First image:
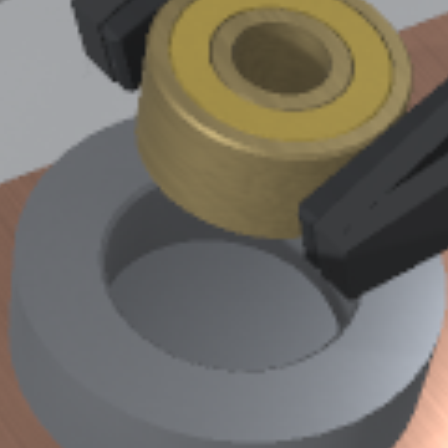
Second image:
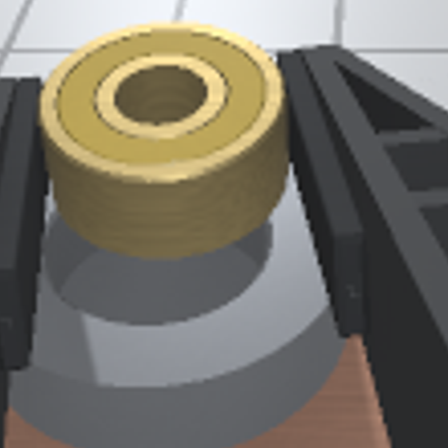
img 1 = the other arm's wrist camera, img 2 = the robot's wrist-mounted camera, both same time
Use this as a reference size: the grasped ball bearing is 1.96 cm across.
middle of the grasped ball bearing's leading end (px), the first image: [263, 141]
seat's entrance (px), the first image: [232, 266]
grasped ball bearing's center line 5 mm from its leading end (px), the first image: [274, 92]
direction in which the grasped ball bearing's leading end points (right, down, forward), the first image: [-0.14, 0.53, 0.84]
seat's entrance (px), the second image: [155, 239]
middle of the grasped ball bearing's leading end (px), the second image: [169, 173]
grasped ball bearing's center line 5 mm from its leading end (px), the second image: [164, 127]
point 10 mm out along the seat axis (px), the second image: [144, 153]
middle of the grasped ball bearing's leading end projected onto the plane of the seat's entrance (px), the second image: [178, 262]
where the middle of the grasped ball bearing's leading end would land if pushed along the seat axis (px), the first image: [246, 232]
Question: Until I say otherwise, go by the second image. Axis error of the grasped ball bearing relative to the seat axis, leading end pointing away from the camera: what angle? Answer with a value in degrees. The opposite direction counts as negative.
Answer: +1.3
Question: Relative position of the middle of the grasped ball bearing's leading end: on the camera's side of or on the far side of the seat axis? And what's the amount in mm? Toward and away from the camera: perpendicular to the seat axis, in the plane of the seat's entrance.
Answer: camera's side, 3.3 mm
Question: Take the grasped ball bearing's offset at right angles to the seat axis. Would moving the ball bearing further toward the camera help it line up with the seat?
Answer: No
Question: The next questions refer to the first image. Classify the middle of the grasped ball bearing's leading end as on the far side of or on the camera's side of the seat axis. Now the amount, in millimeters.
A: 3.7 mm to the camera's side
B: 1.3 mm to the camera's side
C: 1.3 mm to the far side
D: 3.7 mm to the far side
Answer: D
